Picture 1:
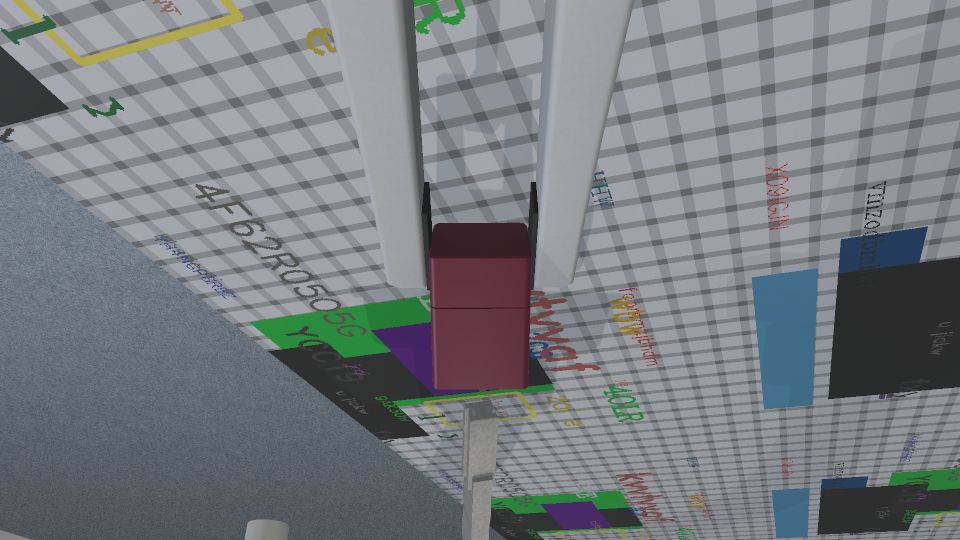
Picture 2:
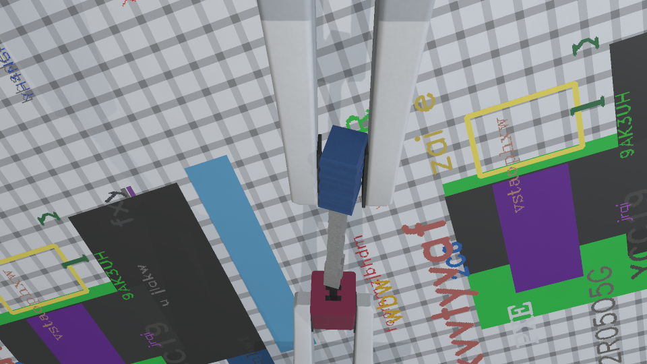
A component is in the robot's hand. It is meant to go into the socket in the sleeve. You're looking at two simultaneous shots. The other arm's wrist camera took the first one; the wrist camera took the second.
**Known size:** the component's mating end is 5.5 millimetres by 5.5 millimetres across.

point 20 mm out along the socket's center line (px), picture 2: (332, 276)
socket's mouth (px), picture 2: (333, 292)
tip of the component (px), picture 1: (480, 410)

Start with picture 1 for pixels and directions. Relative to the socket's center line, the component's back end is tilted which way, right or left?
left

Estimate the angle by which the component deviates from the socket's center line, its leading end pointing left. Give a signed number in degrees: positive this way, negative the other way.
-2

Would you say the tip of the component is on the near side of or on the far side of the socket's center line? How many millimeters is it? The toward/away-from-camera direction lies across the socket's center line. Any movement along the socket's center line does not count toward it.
1.5 mm to the far side

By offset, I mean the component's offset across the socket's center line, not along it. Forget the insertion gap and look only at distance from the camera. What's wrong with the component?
Too far from the camera.

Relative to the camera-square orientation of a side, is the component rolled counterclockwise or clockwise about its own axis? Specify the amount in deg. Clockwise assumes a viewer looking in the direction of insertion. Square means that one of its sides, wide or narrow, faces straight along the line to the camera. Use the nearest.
16 degrees clockwise

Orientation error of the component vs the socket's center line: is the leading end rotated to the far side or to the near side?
near side

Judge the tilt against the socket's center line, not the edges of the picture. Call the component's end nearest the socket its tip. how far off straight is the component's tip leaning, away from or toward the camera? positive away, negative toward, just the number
-6°
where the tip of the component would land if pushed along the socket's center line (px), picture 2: (333, 288)

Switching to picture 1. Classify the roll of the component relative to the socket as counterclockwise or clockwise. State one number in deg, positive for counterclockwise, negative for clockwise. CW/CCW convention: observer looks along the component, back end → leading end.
-15
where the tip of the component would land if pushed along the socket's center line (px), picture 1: (480, 360)
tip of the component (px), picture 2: (333, 280)
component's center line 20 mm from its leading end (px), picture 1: (477, 486)
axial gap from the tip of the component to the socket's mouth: 10.9 mm
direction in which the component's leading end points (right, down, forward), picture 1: [0.03, -0.87, -0.48]
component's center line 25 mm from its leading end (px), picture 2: (335, 249)
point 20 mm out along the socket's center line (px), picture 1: (480, 454)
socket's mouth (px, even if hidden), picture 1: (480, 364)

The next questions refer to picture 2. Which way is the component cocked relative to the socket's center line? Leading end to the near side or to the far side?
near side

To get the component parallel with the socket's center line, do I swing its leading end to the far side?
yes

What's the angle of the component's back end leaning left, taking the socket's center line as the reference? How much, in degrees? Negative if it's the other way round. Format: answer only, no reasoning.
-2

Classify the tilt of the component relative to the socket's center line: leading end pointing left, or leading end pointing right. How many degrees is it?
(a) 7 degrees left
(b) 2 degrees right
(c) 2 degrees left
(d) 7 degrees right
c
